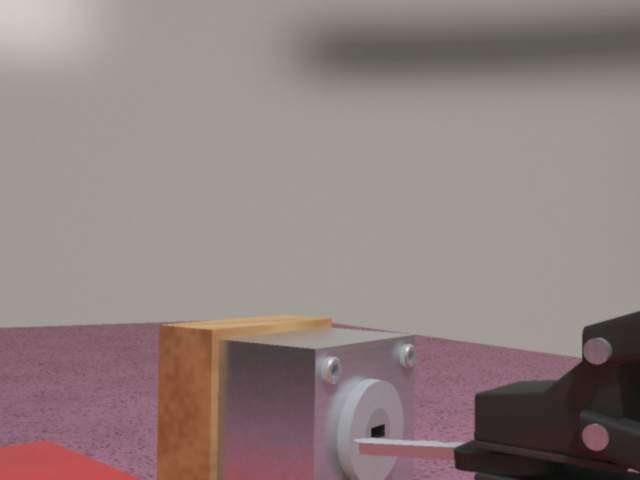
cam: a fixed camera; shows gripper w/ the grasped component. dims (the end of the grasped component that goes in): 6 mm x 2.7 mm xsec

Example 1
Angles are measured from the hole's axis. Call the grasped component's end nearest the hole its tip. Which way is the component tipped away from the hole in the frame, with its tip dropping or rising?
dropping
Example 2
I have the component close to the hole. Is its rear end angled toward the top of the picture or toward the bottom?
Top
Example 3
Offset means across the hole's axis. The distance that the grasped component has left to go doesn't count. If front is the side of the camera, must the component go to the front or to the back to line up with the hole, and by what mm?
To the back, 15.6 mm.
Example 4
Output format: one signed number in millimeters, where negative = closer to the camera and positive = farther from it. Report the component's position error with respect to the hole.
-15.6
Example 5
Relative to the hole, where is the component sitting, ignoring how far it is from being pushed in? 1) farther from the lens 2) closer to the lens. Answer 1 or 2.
2
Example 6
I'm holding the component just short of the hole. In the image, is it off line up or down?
down
